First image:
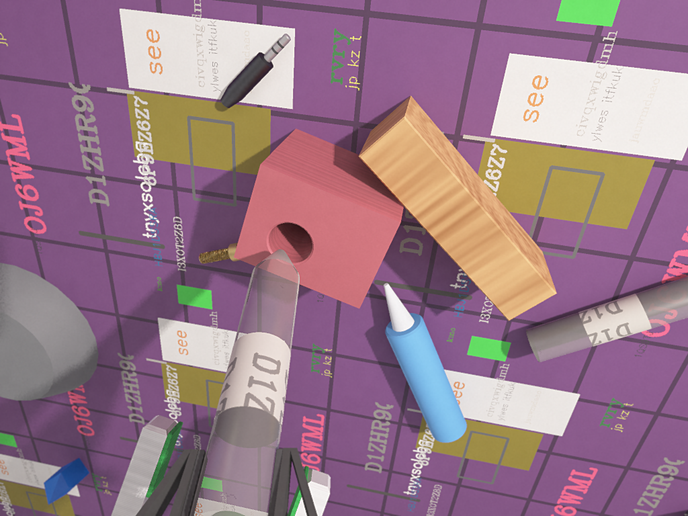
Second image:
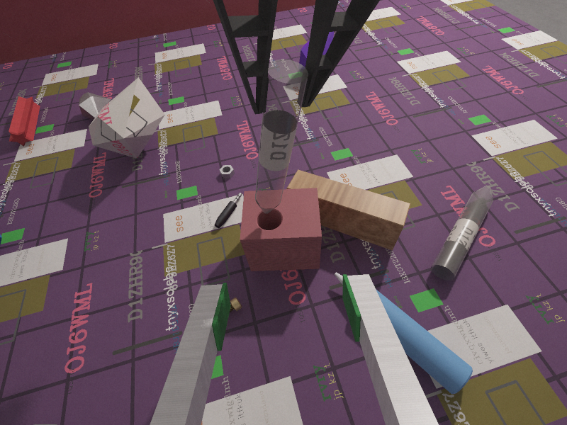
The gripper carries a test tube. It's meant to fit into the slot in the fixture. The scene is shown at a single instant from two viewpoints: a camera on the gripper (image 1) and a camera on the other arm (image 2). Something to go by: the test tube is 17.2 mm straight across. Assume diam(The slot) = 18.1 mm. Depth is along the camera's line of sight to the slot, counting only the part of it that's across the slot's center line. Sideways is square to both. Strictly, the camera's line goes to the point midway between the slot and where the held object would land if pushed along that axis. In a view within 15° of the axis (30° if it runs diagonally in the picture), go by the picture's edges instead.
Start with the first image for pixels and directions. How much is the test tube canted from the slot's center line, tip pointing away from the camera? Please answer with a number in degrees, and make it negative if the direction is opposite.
0

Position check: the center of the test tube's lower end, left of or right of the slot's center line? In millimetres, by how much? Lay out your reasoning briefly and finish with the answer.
Tip at [280, 253], slot at [289, 244]
Gap along the axis ≈ 9.6 mm
Pushed straight in, it lands at [287, 242]
Its miss has a component of 3.1 px left
Scale that way ≈ 2.52 px/mm
Offset = 3.1 / 2.52 = 1.2 mm
So: Left, 1.2 mm

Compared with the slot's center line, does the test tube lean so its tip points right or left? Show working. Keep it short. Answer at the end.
Tip at [280, 253]
50 mm back along its center line: [262, 348]
If it were straight, that would be at [232, 333]
The difference has a component of 33.1 px right
At about 3.35 px/mm, that's 33.1 / 3.35 = 9.9 mm
Its back end leans asin(9.9 / 50) = 11° that way, so its tip points left
So: Left
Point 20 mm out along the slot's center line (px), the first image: [275, 269]
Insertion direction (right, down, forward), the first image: [0.17, -0.48, 0.86]
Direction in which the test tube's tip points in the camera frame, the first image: [0.00, -0.58, 0.82]
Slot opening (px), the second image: [269, 219]
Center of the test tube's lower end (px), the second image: [266, 211]
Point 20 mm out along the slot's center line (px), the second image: [266, 202]
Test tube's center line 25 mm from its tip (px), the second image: [269, 189]
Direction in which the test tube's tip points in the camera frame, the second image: [-0.13, 0.55, 0.82]
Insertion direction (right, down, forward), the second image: [0.06, 0.59, 0.81]
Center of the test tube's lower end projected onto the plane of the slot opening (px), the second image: [267, 218]
